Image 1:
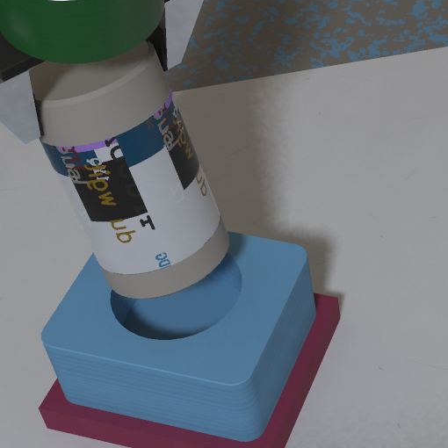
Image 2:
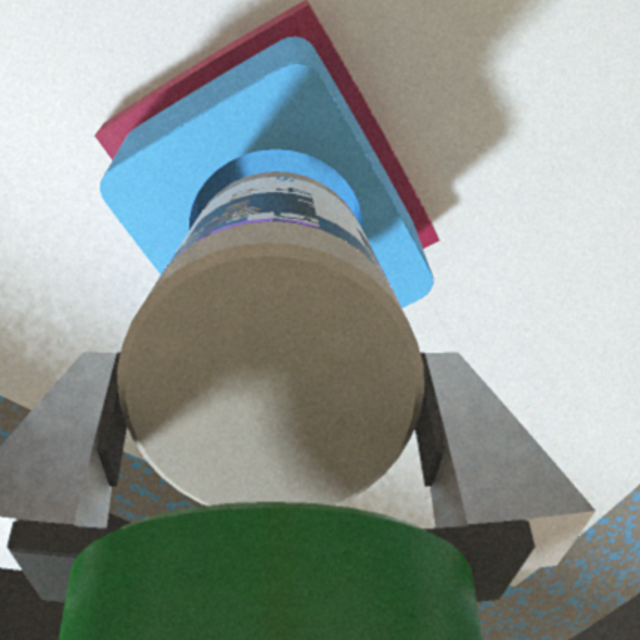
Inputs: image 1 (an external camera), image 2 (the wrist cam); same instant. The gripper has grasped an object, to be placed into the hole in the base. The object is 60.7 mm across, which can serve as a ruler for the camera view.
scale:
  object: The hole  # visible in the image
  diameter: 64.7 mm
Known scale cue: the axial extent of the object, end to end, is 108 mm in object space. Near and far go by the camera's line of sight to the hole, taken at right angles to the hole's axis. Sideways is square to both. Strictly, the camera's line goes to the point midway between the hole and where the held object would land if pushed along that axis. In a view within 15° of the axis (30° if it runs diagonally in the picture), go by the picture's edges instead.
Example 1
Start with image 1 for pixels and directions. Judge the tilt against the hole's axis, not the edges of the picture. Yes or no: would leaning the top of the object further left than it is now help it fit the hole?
no
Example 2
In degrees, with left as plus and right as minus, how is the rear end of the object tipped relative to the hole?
+6.7°
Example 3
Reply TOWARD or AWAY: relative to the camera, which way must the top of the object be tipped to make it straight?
TOWARD
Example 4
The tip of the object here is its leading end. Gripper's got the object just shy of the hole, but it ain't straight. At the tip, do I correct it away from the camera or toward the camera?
Away
